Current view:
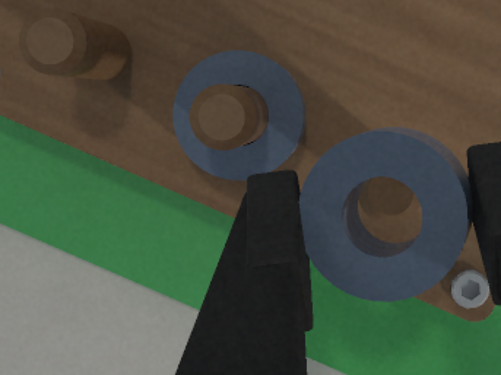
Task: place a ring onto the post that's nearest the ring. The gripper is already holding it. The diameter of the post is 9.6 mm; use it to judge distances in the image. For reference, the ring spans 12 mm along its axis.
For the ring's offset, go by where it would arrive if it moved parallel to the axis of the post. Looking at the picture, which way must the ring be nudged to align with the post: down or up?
Up
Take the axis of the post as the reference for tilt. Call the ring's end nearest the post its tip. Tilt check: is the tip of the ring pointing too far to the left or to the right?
right
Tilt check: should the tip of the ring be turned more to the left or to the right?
left
